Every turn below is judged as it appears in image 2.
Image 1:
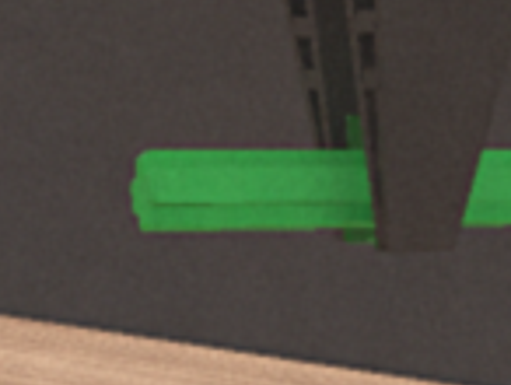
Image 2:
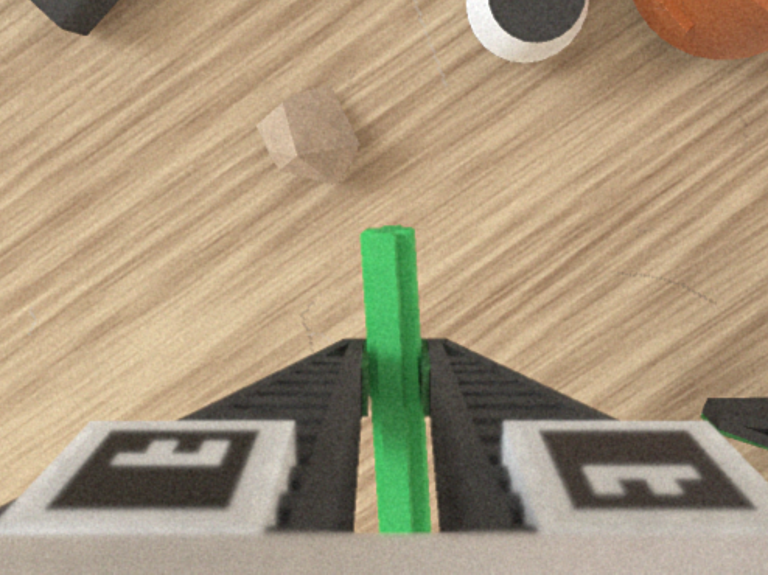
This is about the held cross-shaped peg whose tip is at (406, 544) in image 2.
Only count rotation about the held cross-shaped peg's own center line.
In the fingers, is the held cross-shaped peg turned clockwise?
yes
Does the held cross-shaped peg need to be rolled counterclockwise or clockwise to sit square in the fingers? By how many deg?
counterclockwise, 13 deg
